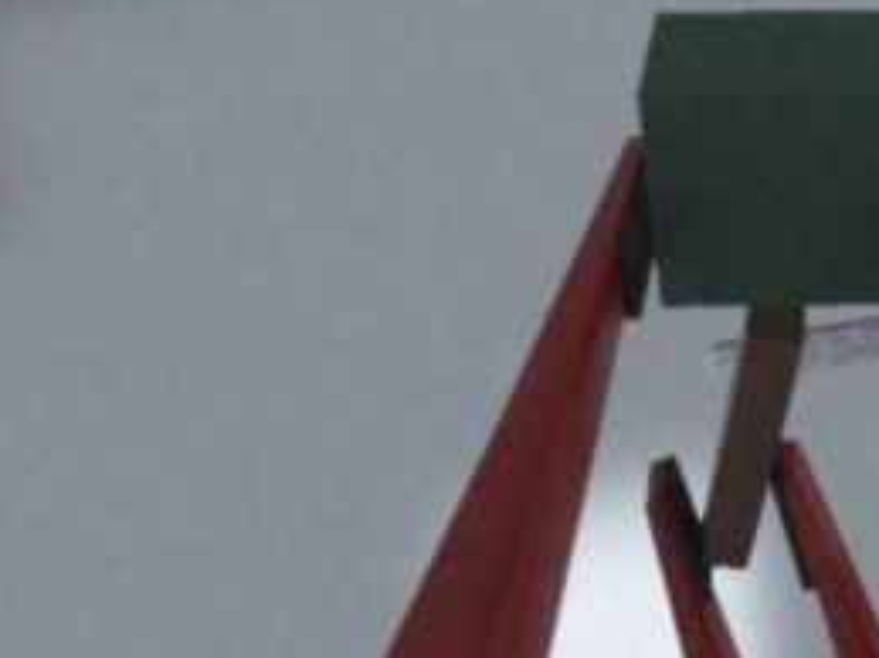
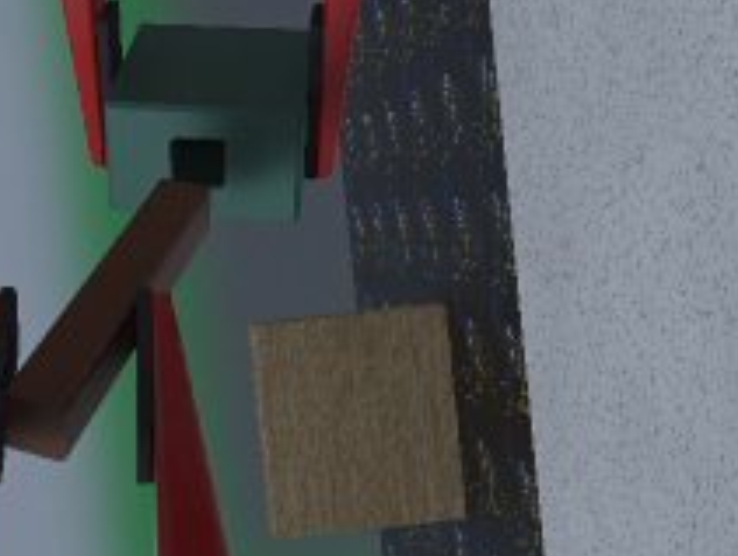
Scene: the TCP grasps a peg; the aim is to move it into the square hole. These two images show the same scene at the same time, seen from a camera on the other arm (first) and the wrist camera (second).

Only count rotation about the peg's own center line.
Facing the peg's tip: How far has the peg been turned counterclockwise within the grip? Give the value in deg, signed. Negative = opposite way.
0
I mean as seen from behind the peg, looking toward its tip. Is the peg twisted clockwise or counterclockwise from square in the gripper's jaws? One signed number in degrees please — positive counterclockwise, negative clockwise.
0
